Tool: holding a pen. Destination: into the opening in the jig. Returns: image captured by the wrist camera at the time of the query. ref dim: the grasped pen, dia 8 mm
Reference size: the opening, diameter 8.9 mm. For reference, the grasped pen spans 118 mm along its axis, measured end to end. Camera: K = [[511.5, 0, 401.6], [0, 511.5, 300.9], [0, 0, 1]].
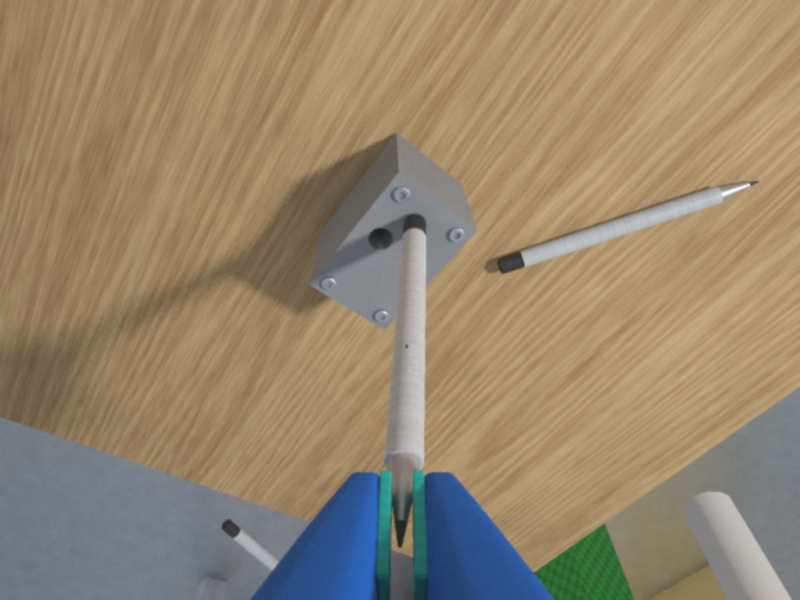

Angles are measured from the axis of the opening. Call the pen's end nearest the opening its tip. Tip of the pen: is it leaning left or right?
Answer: Right.
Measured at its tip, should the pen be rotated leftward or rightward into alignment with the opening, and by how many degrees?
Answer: Leftward, 4°
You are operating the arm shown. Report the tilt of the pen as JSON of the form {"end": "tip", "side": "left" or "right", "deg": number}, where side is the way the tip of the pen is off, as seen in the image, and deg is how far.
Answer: {"end": "tip", "side": "right", "deg": 4}
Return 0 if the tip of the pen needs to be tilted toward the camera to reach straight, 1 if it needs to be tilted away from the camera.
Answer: 1
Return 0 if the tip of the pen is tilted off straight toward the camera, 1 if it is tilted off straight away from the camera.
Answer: 0
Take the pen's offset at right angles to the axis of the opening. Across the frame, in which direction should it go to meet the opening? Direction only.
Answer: left
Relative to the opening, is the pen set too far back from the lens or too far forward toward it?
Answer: Too far forward toward the lens, 6.4 mm.
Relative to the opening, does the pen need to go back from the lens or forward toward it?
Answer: Back from the lens, 6.4 mm.
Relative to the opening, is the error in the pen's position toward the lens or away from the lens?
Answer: Toward the lens
